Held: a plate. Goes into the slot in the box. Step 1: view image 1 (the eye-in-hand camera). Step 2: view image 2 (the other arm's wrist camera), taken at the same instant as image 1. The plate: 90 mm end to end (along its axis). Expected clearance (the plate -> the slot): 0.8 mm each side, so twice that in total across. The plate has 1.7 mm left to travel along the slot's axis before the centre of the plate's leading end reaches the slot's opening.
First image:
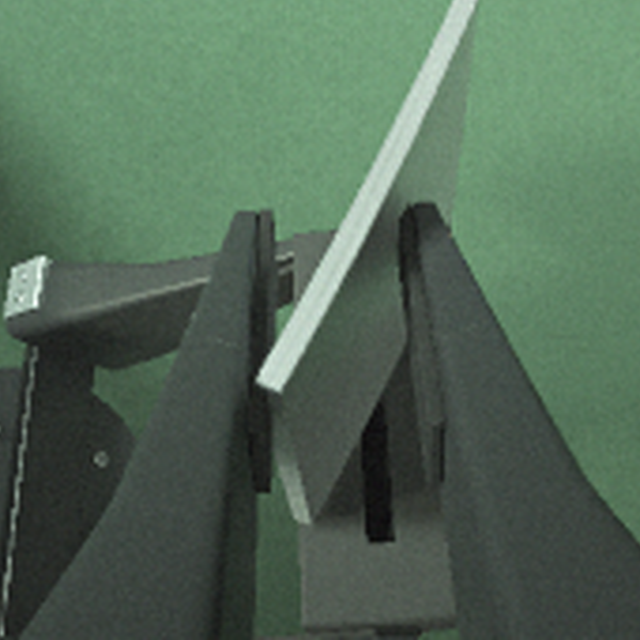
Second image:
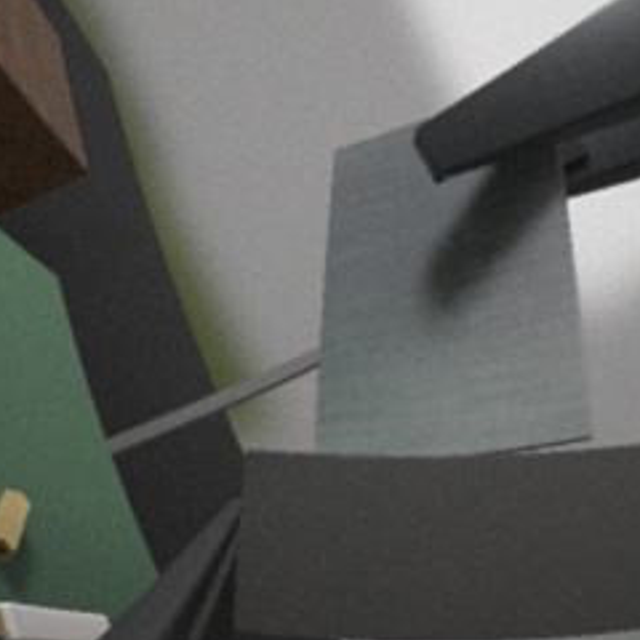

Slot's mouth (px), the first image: (370, 388)
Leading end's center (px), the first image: (376, 383)
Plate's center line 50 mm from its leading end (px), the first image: (379, 290)
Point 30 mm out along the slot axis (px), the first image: (371, 340)
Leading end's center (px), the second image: (442, 460)
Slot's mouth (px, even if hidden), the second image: (444, 466)
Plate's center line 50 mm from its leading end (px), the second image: (439, 252)
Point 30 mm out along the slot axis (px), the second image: (443, 336)
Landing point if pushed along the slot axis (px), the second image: (442, 467)
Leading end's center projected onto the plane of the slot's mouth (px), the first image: (376, 386)
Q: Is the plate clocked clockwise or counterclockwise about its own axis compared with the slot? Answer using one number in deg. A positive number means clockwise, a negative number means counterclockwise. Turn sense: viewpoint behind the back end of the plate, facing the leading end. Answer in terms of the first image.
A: +26
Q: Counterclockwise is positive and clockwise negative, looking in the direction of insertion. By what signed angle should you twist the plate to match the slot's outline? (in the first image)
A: +26°
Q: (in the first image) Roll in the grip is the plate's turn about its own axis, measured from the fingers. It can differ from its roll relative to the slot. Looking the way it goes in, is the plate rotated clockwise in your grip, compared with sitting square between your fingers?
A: Yes
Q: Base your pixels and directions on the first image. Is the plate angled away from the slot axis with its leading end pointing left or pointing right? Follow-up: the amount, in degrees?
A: 0°
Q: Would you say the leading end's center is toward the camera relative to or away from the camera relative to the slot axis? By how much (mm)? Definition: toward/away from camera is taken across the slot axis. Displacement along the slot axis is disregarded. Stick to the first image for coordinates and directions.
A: Away, 1 mm
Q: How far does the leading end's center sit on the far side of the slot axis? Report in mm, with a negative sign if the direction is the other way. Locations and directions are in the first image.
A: +1
